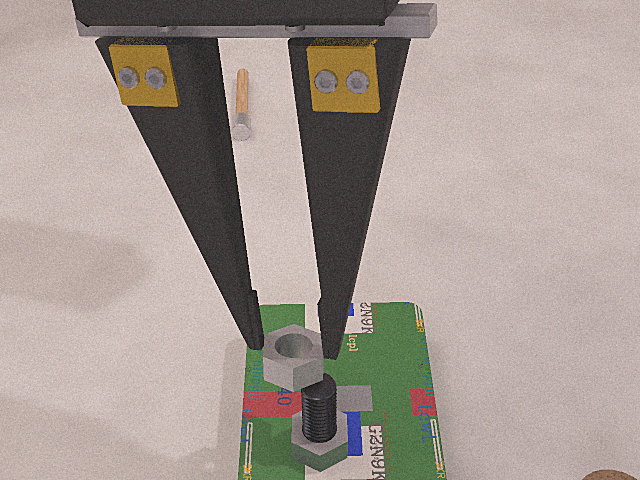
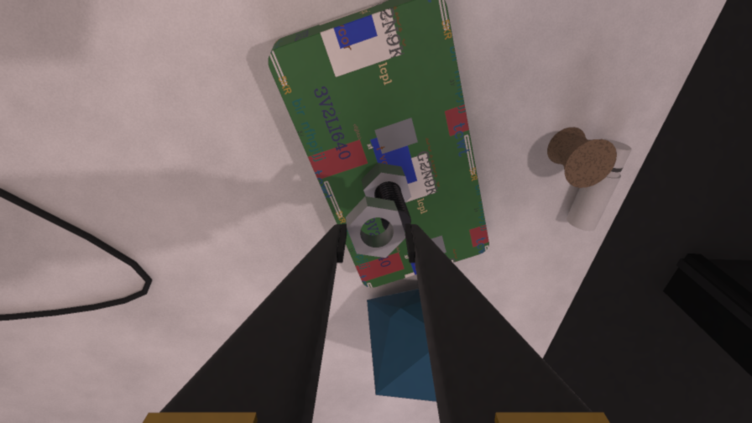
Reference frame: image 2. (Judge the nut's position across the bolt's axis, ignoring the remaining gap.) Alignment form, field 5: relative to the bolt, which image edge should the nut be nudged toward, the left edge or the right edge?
Right edge

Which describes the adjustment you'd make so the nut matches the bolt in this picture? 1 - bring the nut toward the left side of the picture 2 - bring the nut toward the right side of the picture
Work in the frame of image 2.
2

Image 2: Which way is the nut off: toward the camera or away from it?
Toward the camera, 5.0 mm.

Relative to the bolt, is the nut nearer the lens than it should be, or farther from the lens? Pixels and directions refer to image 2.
Nearer

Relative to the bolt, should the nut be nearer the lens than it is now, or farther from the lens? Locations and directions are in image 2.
Farther

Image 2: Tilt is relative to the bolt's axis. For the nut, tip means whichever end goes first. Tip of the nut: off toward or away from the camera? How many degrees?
Away, 9°
